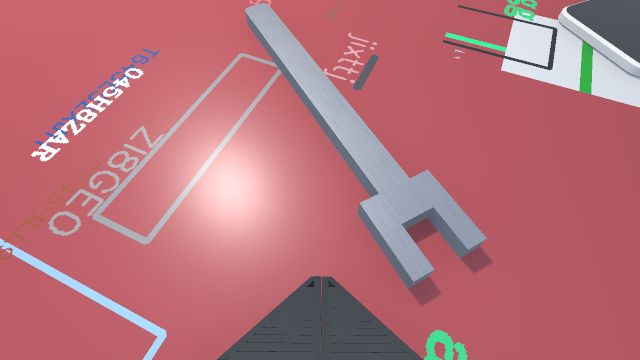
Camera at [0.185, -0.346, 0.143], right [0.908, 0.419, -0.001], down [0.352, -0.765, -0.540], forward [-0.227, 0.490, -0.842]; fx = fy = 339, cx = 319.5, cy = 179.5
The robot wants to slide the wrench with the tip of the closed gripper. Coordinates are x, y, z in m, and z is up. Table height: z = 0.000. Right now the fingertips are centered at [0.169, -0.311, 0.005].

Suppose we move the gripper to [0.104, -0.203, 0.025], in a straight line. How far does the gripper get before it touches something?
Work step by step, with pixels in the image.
Path of the gripper's tip: [321, 284] to [295, 46]
Height above the table: 0.005 m to 0.025 m
Nothing is in the way.
Answer: All the way

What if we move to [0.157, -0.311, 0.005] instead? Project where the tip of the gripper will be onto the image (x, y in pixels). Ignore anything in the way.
[294, 272]

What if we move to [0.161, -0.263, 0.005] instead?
[347, 185]
